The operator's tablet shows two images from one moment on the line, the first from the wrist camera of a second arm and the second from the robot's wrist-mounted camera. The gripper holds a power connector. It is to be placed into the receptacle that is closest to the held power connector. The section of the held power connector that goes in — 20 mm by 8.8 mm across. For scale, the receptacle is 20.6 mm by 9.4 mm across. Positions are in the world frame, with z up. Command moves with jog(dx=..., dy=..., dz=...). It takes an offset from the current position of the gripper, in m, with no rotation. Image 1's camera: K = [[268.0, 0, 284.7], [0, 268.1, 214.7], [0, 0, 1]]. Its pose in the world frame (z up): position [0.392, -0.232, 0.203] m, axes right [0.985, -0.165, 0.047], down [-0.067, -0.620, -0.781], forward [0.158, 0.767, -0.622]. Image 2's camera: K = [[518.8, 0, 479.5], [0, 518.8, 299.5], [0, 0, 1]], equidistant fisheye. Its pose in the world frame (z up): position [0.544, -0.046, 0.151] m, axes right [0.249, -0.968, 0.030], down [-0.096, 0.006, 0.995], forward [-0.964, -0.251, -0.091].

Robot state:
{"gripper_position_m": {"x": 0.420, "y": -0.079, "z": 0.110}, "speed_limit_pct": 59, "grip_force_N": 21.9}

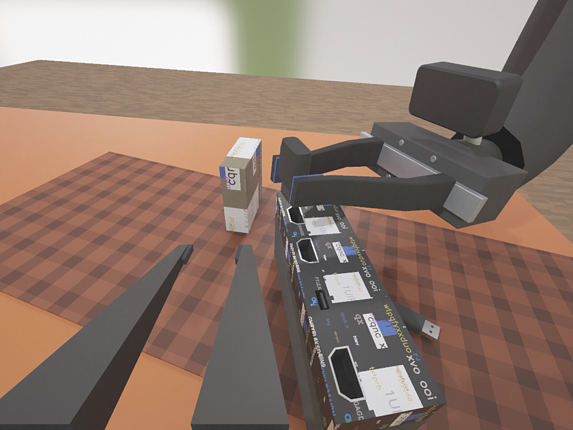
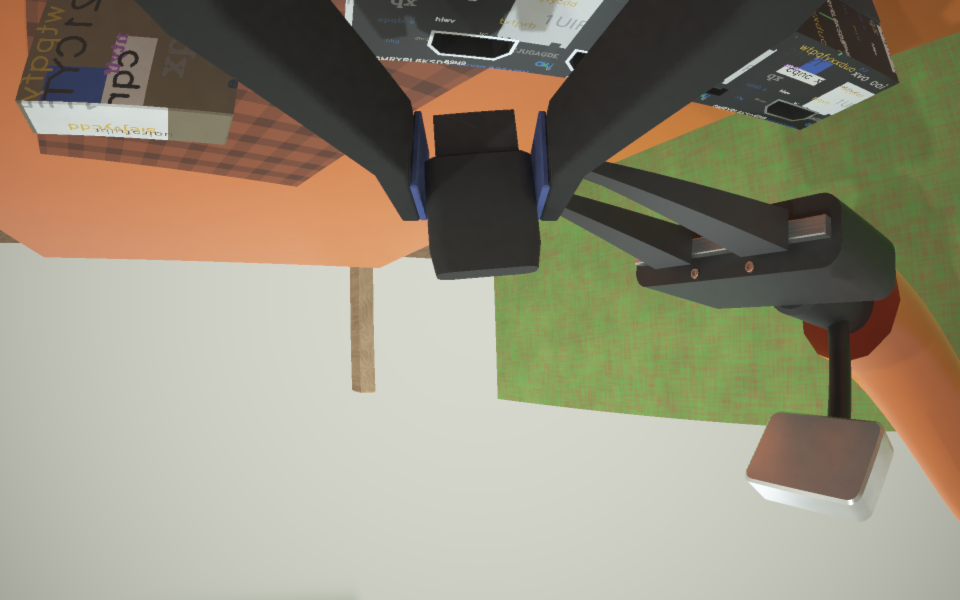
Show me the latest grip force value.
21.9 N
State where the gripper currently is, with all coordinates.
{"x": 0.420, "y": -0.079, "z": 0.110}
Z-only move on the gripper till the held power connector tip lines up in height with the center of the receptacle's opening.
jog(dx=0.000, dy=0.000, dz=-0.019)
